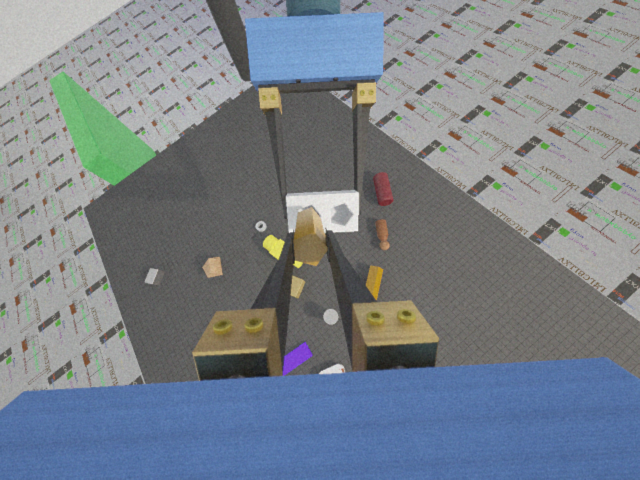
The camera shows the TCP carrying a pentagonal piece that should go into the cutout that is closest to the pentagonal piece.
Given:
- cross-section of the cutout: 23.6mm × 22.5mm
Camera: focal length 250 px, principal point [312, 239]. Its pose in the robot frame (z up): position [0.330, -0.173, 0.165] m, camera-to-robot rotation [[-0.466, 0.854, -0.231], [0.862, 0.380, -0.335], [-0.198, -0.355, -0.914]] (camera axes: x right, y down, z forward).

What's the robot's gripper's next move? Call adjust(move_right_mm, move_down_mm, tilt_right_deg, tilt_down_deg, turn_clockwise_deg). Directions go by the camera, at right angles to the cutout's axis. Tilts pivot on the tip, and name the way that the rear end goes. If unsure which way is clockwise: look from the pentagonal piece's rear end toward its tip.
adjust(0.0, 0.0, 0, 0, 0)
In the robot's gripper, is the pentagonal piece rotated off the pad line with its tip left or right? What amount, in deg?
0 degrees
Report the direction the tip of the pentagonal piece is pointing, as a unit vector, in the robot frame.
[-0.47, -0.46, -0.75]
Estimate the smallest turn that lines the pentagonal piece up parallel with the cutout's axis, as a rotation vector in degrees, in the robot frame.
[0, 0, 0]
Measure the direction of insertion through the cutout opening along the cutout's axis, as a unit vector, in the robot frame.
[-0.47, -0.46, -0.75]
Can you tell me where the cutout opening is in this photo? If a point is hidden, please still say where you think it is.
[308, 216]
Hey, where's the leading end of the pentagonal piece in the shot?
[308, 219]
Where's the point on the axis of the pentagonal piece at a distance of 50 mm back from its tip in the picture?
[309, 234]
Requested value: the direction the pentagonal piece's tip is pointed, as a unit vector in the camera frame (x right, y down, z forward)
[-0.02, -0.31, 0.95]
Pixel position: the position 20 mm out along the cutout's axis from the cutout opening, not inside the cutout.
[308, 221]
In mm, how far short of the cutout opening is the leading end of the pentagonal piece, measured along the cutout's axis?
Can't tell exactly when looking along the axis: about 0 to 20 mm. A side view would help.
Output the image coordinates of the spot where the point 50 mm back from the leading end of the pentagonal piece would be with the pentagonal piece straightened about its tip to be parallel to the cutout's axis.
[309, 234]
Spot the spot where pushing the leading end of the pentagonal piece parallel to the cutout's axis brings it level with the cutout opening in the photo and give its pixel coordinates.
[308, 216]
